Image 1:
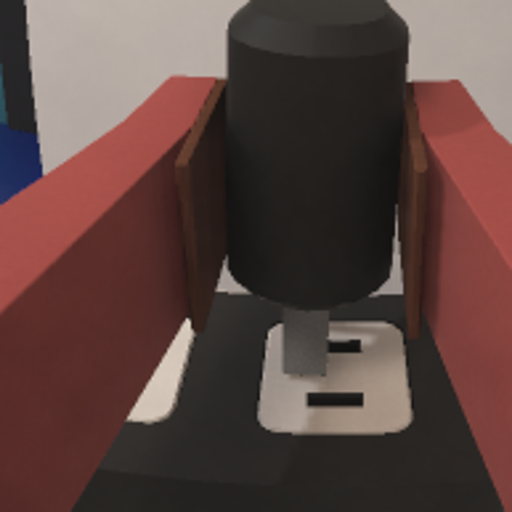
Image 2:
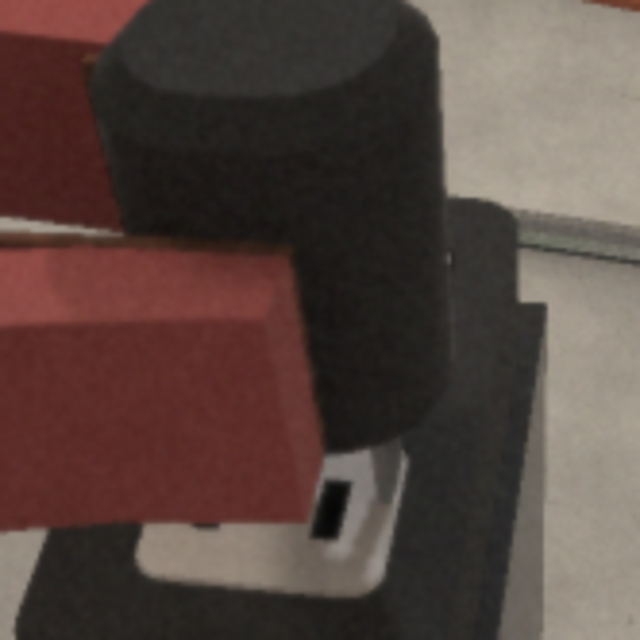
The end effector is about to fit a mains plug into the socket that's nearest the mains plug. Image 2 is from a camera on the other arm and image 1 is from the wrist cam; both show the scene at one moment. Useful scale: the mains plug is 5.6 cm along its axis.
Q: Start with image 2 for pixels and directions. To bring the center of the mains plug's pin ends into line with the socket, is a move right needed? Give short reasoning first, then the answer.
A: Leading end at [331, 474], socket at [271, 504]
Gap along the axis ≈ 0.3 mm
Pushed straight in, it lands at [331, 477]
Its miss has a component of 63.9 px right
Scale that way ≈ 9.59 px/mm
Offset = 63.9 / 9.59 = 6.7 mm
Final answer: no
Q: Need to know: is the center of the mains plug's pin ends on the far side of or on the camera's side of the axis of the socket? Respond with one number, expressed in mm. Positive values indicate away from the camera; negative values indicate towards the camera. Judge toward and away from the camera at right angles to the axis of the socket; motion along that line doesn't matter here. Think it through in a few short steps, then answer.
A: Image 2: leading end at [331, 474], socket at [271, 504]
Image 1: leading end at [306, 347], socket at [335, 372]
Let g be the gap along the axis, d the offset away from image 2's camera, and s the offset to the right in image 2
s ≈ 6.7 mm
In image 2 it looks 1.6 mm out along the axis: 0.64 g + 0.77 d - 0.03 s = 1.6
In image 1 it looks 3.9 mm out along the axis: 0.75 g - 0.23 d + 0.62 s = 3.9
Solving: g = 0.3 mm, d = 2.1 mm
Final answer: 2.1
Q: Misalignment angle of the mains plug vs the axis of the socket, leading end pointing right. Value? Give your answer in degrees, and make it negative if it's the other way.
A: 1
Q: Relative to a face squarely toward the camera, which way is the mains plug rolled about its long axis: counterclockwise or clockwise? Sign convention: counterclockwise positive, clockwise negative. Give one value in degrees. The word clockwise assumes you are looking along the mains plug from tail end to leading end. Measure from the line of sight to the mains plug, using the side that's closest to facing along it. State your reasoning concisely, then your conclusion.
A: Across its leading end, its midline runs from [266, 468] to [397, 481]
Square to the camera, that would run from [264, 487] to [398, 462]
So it's rolled about 20° clockwise
Final answer: -20
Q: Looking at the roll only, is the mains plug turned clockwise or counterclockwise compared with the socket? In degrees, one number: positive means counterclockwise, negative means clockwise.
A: -1
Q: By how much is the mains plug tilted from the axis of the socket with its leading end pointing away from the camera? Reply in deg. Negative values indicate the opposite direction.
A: 3
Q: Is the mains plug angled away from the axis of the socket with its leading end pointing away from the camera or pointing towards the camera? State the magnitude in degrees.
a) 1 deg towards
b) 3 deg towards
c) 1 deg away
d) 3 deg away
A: d
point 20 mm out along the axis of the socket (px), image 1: [333, 265]
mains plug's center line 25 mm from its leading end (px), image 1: [311, 212]
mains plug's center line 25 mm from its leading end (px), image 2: [302, 306]
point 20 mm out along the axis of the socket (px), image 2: [242, 368]
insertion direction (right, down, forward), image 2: [-0.02, 0.61, 0.79]
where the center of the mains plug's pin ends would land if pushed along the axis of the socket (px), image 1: [306, 349]
